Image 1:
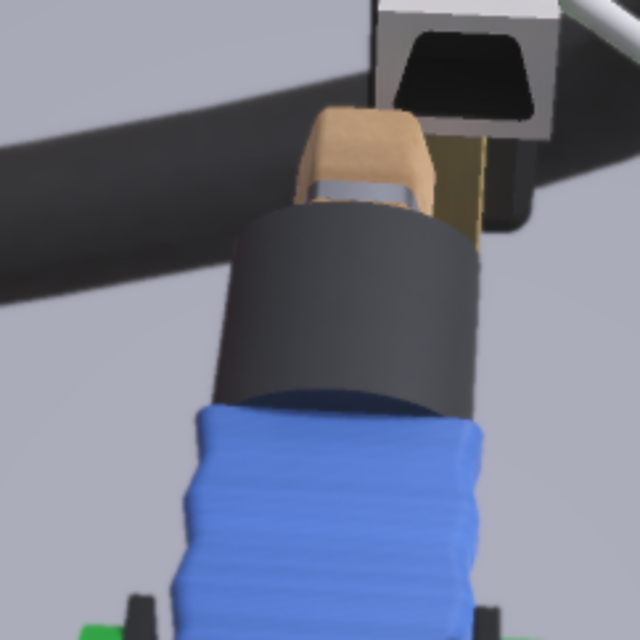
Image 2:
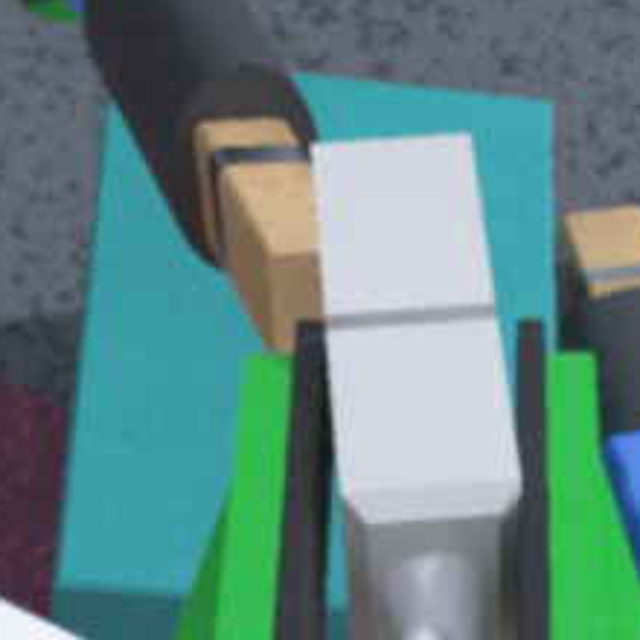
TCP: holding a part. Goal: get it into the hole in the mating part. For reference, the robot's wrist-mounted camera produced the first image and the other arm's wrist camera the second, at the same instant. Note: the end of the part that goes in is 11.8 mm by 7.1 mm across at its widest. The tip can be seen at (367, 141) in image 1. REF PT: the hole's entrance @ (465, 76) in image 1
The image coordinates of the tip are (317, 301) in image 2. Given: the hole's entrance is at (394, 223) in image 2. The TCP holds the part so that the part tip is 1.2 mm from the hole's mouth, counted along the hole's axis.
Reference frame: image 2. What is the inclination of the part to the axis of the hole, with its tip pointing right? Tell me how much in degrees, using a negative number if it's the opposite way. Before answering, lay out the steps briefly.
Tip at (317, 301)
30 mm back along its center line: (179, 55)
If it were straight, that would be at (295, 32)
The difference has a component of 116.3 px left
At about 12.79 px/mm, that's 116.3 / 12.79 = 9.1 mm
Its back end leans asin(9.1 / 30) = 18° that way, so its tip points right
Final answer: 18
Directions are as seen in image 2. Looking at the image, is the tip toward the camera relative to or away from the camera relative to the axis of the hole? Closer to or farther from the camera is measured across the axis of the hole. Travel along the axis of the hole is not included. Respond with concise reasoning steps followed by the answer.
Image 2: tip at (317, 301), hole at (394, 223)
Image 1: tip at (367, 141), hole at (465, 76)
Let g be the gap along the axis, d the offset away from image 2's camera, and s the offset to the right in image 2
s ≈ -5.9 mm
In image 2 it looks -4.9 mm out along the axis: 0.69 g - 0.73 d - 0.02 s = -4.9
In image 1 it looks -8.2 mm across the axis (right is positive): -1.0 d + 0.06 s = -8.2
Solving: g = 1.0 mm, d = 7.8 mm
Final answer: Away
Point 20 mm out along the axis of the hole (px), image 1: (463, 166)
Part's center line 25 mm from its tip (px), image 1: (348, 345)
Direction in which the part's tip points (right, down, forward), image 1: [0.06, -0.80, 0.60]
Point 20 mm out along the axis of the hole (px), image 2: (373, 37)
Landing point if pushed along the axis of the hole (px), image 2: (317, 313)
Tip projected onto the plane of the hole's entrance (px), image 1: (368, 136)
